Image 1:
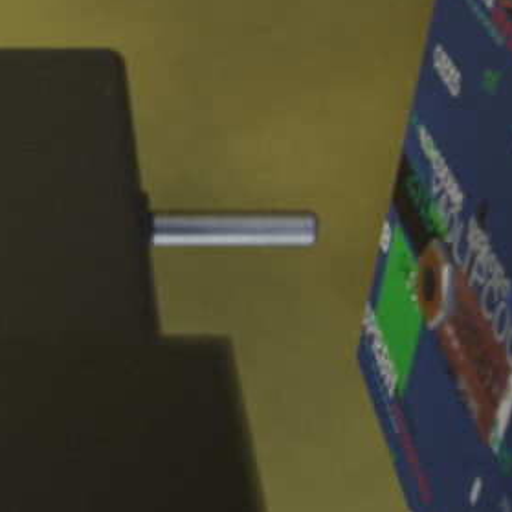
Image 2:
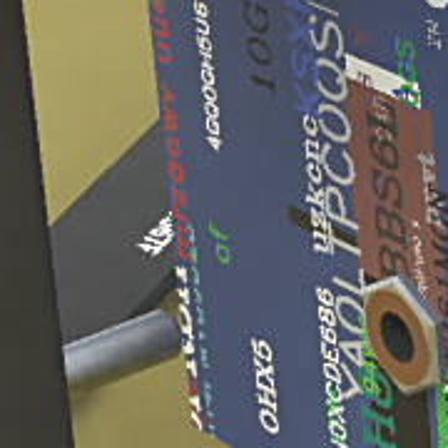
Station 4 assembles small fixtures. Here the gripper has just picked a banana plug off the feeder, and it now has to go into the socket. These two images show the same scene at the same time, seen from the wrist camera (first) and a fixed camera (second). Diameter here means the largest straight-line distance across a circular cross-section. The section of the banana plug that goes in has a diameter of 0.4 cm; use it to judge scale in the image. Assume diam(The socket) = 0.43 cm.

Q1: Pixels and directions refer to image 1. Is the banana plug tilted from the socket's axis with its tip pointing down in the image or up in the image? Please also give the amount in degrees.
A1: 0°
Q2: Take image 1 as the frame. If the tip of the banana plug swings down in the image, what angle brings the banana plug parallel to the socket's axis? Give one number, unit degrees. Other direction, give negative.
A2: 0
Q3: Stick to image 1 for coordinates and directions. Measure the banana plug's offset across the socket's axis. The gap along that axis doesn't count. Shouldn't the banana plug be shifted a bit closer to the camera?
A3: No
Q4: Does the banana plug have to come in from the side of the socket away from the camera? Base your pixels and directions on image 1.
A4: No
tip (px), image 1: (315, 228)
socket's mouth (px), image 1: (429, 284)
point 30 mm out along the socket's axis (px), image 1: (164, 283)
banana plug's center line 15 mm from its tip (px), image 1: (174, 228)
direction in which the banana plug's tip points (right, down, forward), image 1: [1.00, 0.00, -0.01]
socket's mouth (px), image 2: (397, 337)
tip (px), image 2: (172, 331)
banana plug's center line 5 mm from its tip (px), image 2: (120, 352)
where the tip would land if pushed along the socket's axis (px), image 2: (322, 273)
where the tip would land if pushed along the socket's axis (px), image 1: (453, 228)
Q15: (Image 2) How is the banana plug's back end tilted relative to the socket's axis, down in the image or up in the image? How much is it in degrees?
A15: 0°
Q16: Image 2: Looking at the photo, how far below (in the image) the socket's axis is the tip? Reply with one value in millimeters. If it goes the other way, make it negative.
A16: -6.9
